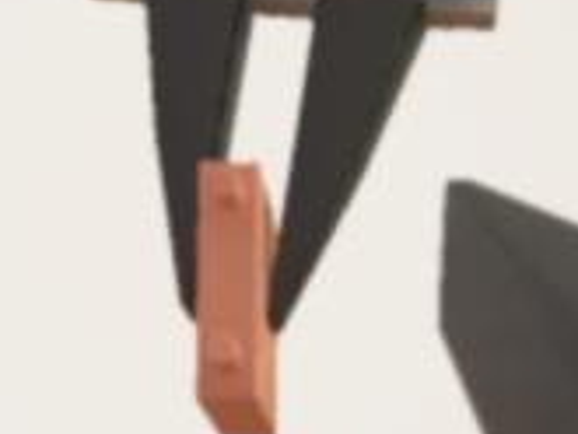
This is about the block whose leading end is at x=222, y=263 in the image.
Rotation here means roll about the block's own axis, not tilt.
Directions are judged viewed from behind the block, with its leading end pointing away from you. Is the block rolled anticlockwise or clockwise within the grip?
Clockwise

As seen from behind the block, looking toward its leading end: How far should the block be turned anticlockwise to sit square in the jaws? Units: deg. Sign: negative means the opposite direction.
+9

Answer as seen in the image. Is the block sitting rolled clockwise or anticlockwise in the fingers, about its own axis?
Anticlockwise

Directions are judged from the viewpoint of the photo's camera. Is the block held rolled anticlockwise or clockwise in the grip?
Anticlockwise
